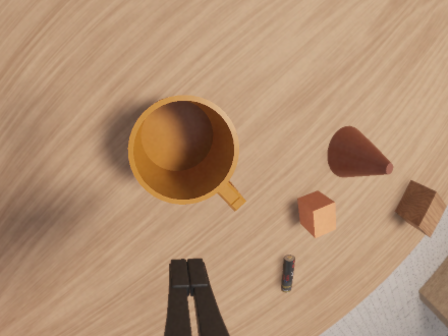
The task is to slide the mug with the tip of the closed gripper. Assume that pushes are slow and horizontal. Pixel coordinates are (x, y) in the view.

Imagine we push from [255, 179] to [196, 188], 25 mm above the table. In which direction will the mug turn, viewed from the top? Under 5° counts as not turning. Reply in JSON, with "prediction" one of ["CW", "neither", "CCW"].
{"prediction": "CW"}
